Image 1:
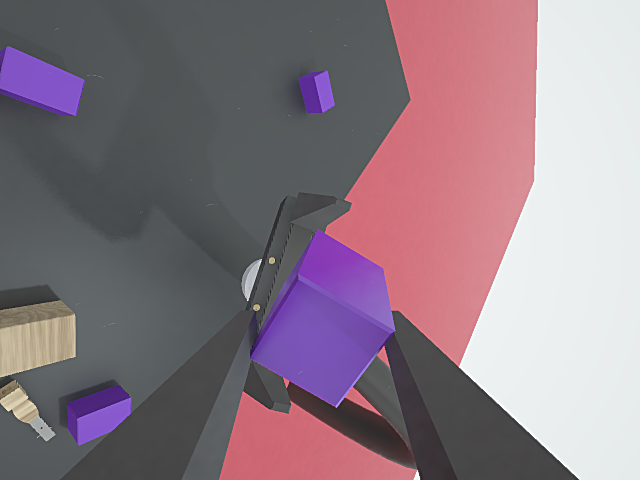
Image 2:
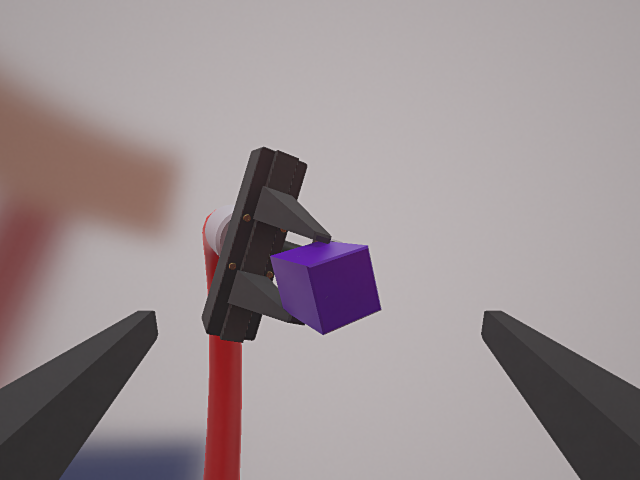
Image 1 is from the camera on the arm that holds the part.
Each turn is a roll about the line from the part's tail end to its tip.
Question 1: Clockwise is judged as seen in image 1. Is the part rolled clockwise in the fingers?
Yes

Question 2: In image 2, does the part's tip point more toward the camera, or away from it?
Toward

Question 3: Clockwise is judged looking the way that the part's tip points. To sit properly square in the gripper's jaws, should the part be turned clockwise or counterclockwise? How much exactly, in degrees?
Counterclockwise, 30.5°
